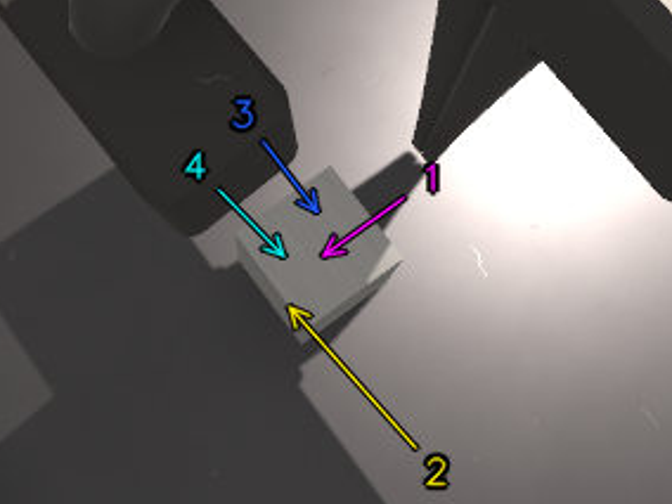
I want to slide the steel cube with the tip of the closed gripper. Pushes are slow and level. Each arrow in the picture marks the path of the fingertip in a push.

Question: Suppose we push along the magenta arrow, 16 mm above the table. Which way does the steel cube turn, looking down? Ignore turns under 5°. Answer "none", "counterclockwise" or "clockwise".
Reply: none
